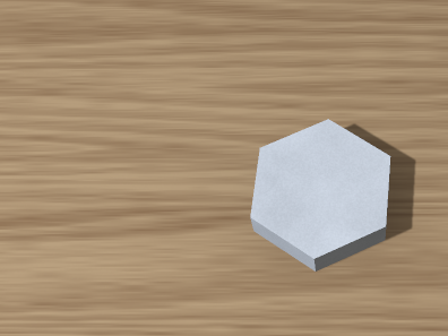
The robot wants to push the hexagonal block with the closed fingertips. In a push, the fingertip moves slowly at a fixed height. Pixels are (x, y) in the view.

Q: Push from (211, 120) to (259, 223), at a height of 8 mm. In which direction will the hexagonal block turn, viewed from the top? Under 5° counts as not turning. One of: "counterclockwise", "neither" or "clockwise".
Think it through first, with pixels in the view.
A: In the view, it goes mostly down.
The center of mass is at (322, 193).
The push's line passes left of the center of mass.
Pushing down, left of the center of mass, turns it counterclockwise.
Answer: counterclockwise
